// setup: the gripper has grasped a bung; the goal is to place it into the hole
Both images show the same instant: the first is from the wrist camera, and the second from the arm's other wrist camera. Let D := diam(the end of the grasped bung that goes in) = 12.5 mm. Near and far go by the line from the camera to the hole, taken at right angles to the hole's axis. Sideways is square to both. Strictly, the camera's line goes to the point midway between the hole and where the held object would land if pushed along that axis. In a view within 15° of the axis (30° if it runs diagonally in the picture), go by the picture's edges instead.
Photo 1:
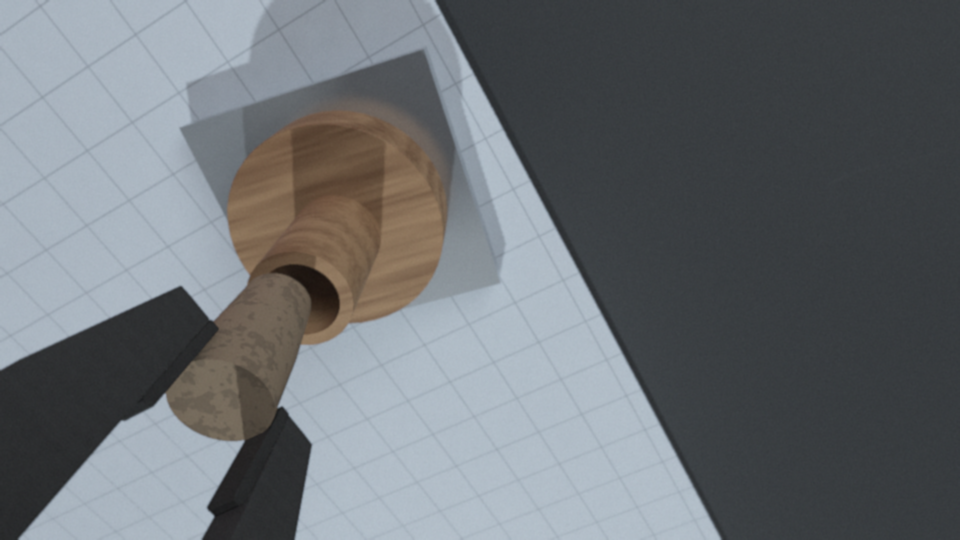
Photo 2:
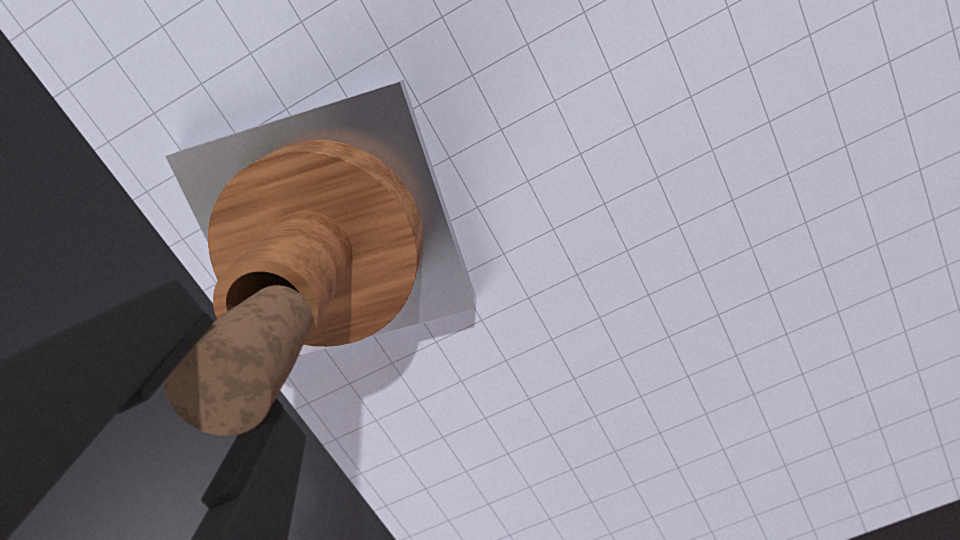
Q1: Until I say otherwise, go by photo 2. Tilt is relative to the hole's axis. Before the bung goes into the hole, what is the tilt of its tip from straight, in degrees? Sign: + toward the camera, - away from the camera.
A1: -2°
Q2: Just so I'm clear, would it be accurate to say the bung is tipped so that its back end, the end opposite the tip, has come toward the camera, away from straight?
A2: Yes
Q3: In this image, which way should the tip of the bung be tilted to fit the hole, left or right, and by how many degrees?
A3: Left, 2 degrees
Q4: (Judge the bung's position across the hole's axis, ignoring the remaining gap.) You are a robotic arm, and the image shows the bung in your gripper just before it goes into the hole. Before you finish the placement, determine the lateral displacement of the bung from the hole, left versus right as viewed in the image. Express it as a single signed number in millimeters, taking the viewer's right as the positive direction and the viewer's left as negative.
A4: +2.6 mm
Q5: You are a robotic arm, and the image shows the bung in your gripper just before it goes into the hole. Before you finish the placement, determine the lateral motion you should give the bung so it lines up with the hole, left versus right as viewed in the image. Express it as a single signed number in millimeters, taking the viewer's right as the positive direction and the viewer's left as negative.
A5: -2.6 mm
